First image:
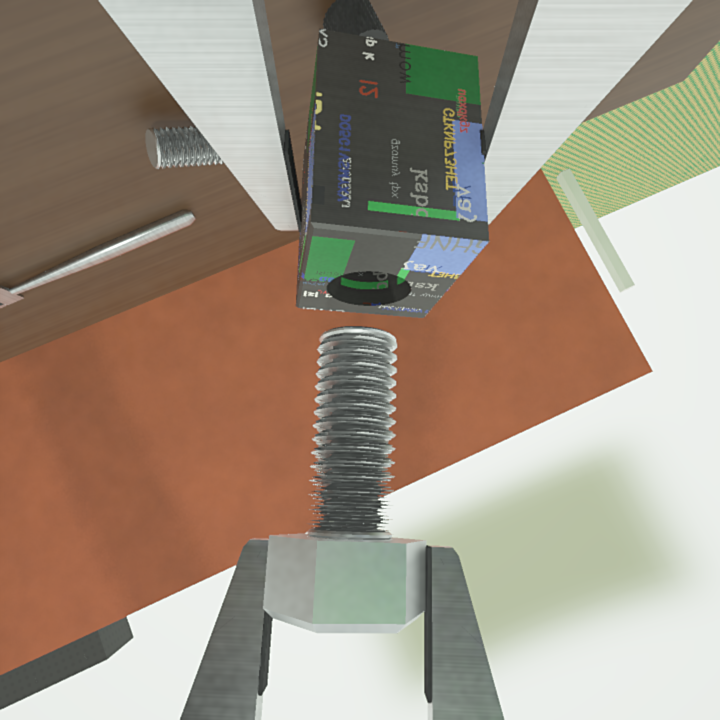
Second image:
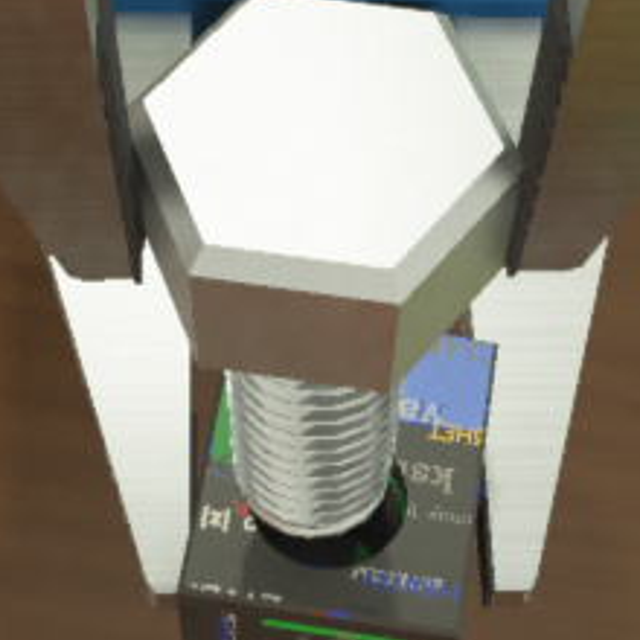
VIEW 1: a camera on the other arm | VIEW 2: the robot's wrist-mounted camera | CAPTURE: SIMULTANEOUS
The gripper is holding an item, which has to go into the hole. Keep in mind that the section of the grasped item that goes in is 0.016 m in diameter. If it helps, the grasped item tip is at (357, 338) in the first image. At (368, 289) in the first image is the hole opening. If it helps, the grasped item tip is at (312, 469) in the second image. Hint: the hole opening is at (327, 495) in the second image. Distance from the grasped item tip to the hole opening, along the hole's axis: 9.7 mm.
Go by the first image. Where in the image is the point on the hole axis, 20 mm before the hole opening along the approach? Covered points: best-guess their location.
(367, 385)

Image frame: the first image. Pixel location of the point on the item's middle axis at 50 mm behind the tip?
(346, 610)

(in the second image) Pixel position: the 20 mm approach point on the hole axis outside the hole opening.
(337, 401)

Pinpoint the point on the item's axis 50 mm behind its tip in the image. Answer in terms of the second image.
(322, 138)

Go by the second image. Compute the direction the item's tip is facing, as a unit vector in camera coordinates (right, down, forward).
[0.00, 0.36, 0.93]

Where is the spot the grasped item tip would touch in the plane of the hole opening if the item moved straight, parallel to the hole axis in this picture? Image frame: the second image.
(308, 511)

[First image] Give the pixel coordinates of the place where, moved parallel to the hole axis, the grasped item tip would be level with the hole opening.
(358, 293)

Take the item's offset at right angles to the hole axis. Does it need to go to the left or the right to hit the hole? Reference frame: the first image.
right

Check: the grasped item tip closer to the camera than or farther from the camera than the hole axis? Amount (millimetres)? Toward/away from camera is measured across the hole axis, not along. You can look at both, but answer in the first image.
farther, 1.9 mm

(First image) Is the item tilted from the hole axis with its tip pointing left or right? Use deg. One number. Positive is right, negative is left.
1

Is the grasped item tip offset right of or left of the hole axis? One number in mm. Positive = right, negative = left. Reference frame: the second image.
-1.9

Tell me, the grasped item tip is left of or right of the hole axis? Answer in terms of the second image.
left
